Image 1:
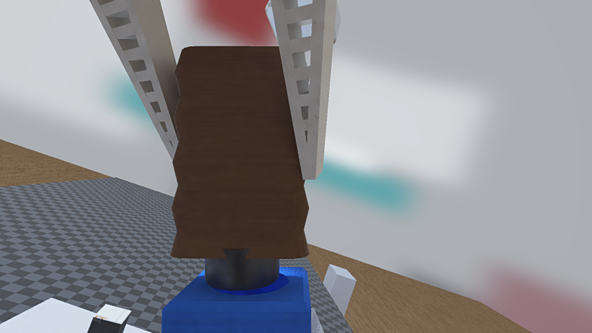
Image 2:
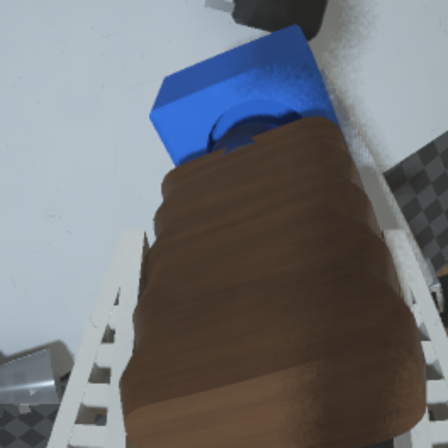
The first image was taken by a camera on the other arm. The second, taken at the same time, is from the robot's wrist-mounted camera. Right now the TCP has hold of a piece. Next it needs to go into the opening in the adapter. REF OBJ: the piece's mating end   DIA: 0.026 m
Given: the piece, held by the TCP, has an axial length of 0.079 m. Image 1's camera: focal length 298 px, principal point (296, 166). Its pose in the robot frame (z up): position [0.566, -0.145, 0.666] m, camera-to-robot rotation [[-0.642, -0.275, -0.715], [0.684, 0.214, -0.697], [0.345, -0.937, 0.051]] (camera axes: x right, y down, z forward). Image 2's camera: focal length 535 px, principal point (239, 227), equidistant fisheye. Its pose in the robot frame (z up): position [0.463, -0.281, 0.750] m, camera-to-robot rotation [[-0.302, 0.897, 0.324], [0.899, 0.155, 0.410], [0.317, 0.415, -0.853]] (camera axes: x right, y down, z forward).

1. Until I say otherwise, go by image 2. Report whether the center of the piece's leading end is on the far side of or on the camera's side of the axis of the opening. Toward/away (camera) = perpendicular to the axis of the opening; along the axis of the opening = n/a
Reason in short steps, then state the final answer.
Image 2: tip at (257, 166), opening at (260, 149)
Image 1: tip at (242, 278), opening at (250, 280)
Let g be the gap along the axis, d the offset away from image 2's camera, and s the offset to the right in image 2
s ≈ -1.1 mm
In image 2 it looks 4.2 mm out along the axis: 0.44 g + 0.9 d + 0.01 s = 4.2
In image 1 it looks 1.0 mm out along the axis: 0.95 g - 0.27 d - 0.14 s = 1.0
Solving: g = 1.9 mm, d = 3.7 mm
Answer: Far side
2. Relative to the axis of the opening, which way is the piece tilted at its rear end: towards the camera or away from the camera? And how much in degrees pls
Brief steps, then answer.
If it were straight, the piece would be seen about 28° from end-on
It's seen about 28° from end-on
Its rear end leans 28 - 28 = 0°
Answer: 0 degrees
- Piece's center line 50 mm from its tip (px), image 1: (244, 137)
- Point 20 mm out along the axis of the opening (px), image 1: (250, 225)
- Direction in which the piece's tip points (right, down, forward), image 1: [0.00, 1.00, -0.05]
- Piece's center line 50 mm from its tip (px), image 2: (267, 295)
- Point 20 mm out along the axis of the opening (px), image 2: (263, 188)
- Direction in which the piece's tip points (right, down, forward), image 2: [-0.01, -0.56, 0.83]
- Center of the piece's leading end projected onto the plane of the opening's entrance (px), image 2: (257, 163)
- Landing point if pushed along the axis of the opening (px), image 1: (242, 283)
